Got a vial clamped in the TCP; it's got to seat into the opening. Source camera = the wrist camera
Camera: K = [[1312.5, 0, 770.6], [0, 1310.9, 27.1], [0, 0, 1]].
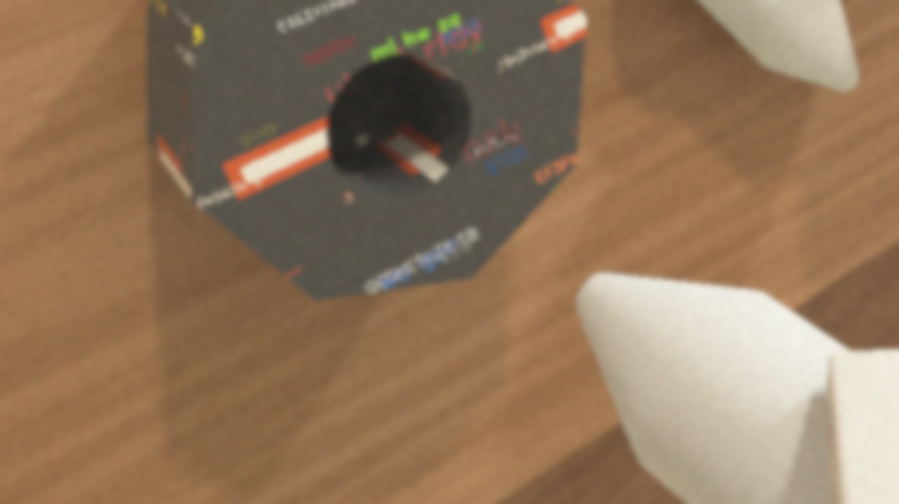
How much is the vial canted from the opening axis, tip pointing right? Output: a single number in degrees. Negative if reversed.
-12
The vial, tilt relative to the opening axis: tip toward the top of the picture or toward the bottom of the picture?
up
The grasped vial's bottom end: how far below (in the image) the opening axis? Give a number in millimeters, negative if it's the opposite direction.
1.5
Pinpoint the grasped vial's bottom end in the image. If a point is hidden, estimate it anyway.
(594, 294)
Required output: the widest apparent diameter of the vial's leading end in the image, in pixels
48 px
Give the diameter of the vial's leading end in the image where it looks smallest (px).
29 px
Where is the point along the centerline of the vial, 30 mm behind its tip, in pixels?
(765, 424)
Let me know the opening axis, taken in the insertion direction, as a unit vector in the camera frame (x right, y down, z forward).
[-0.57, -0.19, 0.80]
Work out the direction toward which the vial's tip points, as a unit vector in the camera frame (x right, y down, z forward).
[-0.71, -0.36, 0.61]
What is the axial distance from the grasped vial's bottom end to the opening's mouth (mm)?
77.7 mm
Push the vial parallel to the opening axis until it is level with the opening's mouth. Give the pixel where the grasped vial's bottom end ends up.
(387, 137)
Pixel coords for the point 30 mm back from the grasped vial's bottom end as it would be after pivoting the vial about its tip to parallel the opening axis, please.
(725, 393)
